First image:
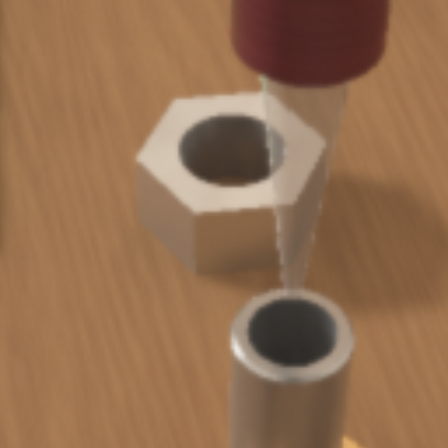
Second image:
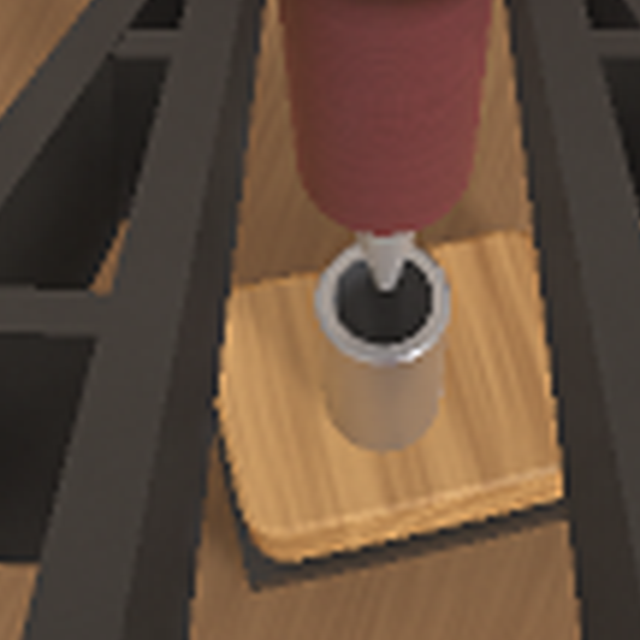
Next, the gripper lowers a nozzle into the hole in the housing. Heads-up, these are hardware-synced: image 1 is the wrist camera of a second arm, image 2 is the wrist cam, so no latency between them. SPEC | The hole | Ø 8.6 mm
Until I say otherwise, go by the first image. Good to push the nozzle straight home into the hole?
Yes. It's lined up and straight, so push it straight in.
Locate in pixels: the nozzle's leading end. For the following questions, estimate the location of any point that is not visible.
[292, 293]
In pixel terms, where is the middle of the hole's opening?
[292, 331]
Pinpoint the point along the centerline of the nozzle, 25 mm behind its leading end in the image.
[305, 81]
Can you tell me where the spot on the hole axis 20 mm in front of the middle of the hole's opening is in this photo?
[302, 175]
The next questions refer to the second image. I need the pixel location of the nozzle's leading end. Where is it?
[385, 282]
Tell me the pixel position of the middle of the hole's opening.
[383, 298]
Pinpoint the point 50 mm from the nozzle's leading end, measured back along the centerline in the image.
[385, 24]
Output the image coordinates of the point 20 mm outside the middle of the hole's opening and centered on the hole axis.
[383, 221]
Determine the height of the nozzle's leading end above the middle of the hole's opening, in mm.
5.2 mm
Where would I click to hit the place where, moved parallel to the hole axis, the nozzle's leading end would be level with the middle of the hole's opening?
[385, 300]
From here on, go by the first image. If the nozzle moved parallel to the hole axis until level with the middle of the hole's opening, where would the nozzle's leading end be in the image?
[290, 331]
